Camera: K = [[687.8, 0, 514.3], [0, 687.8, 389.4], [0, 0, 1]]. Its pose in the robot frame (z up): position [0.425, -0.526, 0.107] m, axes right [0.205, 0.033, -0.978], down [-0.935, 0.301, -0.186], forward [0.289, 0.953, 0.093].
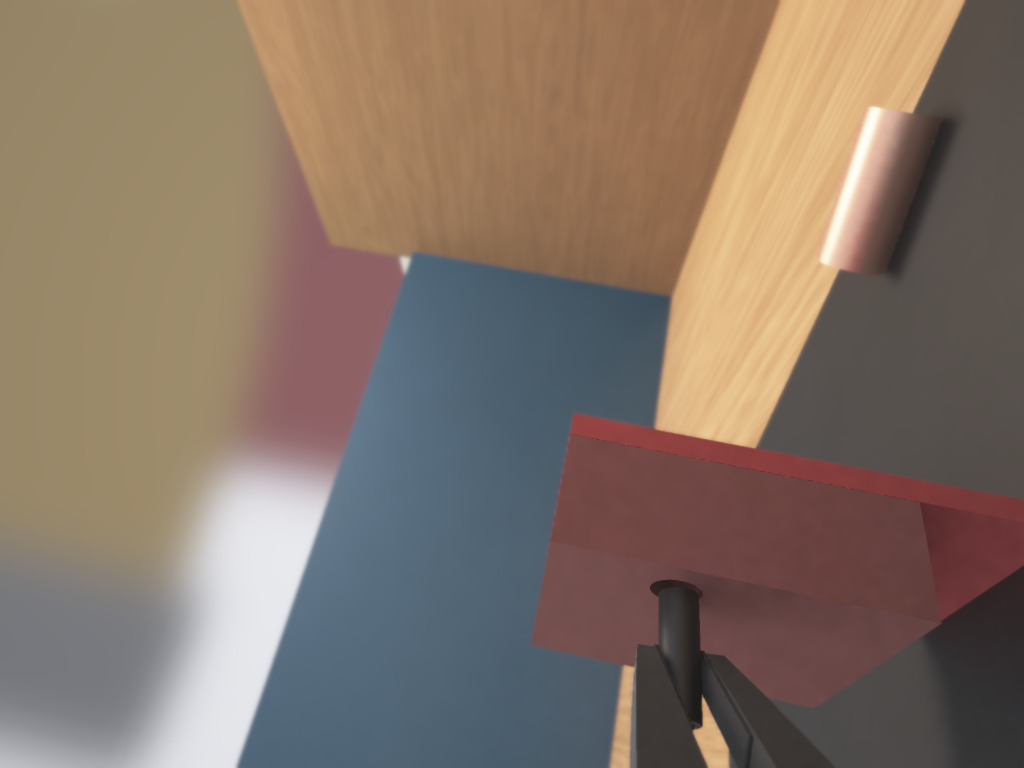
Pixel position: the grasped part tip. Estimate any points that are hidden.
[678, 595]
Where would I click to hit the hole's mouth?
[676, 591]
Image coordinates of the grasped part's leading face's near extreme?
[679, 587]
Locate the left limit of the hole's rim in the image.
[649, 587]
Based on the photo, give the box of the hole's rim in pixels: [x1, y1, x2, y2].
[649, 579, 702, 602]
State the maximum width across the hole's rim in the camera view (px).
53 px
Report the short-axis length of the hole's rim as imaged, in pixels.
22 px
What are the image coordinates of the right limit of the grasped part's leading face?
[698, 596]
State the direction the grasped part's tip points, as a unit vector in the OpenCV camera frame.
[0.13, -0.78, 0.61]
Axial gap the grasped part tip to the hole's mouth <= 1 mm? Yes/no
yes
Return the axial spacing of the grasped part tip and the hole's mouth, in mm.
0.5 mm
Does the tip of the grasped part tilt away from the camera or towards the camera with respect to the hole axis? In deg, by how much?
towards, 1.7°
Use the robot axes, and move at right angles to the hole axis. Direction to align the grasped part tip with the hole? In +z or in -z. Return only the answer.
+z
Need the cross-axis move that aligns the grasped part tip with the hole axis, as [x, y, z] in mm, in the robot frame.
[0.2, -0.5, 0.7]
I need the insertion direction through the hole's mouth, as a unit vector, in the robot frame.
[0.93, 0.36, 0.00]
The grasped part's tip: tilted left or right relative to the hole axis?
left
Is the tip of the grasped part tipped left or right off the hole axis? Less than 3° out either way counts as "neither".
left
